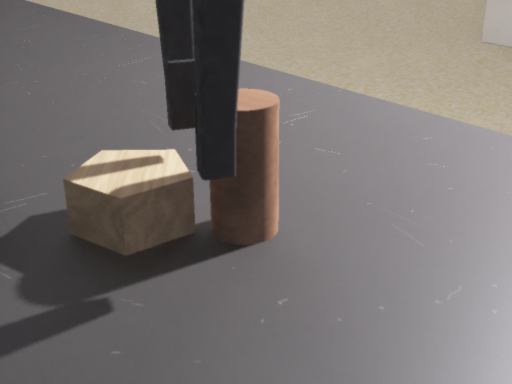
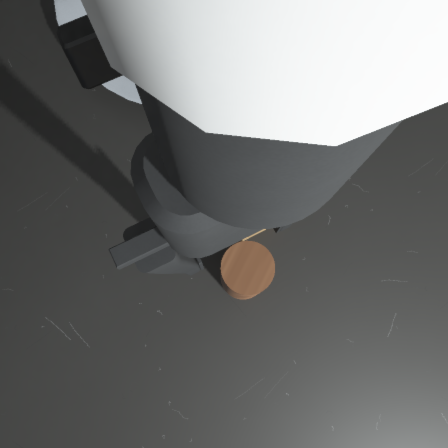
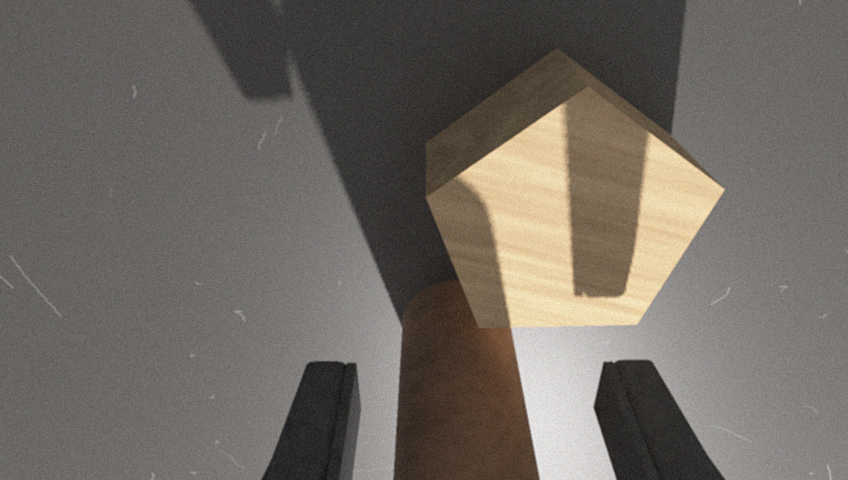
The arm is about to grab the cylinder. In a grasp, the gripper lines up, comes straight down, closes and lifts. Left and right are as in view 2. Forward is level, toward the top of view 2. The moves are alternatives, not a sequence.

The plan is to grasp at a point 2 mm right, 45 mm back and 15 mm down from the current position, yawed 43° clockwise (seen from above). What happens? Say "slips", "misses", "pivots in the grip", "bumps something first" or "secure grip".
misses

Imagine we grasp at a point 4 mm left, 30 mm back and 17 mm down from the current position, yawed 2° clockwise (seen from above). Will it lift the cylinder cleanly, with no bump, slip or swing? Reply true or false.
false

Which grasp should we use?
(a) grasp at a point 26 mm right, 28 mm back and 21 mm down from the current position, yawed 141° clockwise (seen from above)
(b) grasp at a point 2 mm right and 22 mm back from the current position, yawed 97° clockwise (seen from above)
(b)

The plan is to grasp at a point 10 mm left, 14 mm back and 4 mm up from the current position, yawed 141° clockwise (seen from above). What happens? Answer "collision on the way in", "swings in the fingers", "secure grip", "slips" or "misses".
slips

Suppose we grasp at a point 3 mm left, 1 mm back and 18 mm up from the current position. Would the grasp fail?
Yes.

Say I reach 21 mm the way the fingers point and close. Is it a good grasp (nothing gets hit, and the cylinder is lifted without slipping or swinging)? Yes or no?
No

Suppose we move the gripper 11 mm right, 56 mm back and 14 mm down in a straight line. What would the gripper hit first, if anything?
Nothing
